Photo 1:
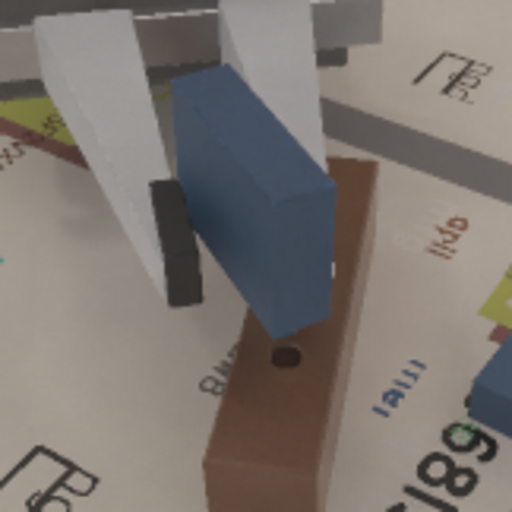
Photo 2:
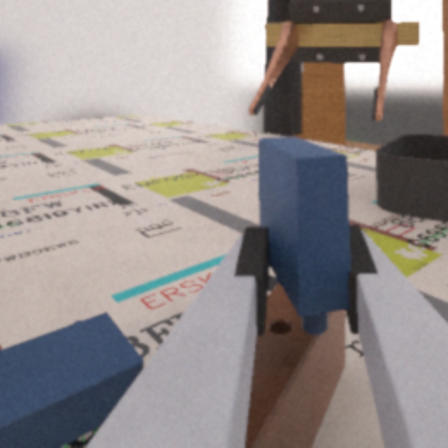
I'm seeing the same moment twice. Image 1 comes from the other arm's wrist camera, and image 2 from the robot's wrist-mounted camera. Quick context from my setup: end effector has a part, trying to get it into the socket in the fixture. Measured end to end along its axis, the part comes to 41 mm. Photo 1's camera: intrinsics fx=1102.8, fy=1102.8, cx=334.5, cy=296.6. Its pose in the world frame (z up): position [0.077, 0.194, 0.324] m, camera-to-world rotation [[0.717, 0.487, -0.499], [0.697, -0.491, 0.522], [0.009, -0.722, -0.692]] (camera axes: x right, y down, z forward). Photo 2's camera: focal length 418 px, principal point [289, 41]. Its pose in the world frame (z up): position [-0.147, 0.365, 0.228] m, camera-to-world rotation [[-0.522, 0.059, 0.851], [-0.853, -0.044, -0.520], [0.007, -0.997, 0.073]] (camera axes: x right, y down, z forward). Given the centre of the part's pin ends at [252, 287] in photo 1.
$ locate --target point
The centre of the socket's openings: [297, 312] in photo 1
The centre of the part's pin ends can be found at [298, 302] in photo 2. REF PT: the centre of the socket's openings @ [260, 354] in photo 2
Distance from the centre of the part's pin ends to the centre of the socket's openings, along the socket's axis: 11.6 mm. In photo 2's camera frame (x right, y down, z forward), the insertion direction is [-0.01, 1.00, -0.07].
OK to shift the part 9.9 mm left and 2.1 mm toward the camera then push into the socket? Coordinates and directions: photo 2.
No. Tilt the part's top 2° toward the camera, pivoting on its leading end. Twist it 39° clockwise, as seen from its top. Then make that move, and guide it straight in.
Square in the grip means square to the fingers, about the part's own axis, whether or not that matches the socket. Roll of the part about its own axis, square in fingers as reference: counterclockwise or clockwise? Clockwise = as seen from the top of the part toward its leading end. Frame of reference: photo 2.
counterclockwise
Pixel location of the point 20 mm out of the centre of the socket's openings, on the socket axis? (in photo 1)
[295, 242]
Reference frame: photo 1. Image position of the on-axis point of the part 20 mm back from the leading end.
[250, 215]
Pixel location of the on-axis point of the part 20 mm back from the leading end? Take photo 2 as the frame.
[297, 224]
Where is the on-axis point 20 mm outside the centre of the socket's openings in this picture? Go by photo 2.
[261, 273]
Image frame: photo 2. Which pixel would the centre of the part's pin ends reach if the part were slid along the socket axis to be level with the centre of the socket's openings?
[298, 348]
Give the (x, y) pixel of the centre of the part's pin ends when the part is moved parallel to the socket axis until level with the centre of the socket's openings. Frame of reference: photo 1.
[254, 327]
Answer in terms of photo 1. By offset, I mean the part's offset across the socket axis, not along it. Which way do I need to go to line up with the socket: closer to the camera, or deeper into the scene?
Deeper into the scene.
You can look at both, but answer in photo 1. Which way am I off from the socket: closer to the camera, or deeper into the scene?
Closer to the camera.
